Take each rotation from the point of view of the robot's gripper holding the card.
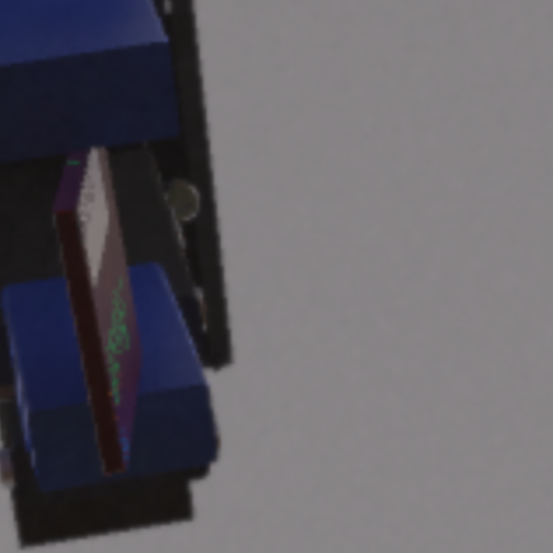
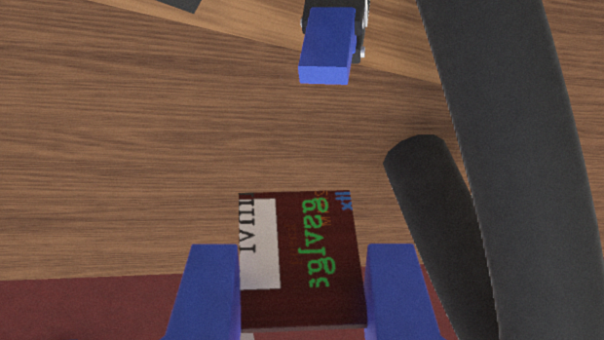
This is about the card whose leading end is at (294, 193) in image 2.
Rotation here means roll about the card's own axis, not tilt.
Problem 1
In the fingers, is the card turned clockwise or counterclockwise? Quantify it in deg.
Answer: 3° clockwise
